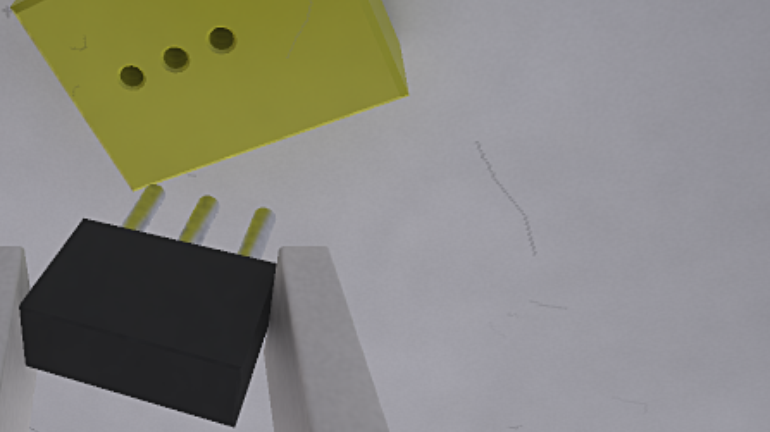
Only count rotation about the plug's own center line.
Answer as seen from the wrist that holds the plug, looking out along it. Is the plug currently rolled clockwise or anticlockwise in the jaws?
clockwise
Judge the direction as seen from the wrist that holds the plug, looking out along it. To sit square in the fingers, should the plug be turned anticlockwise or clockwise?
anticlockwise
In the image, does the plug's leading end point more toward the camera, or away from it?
away
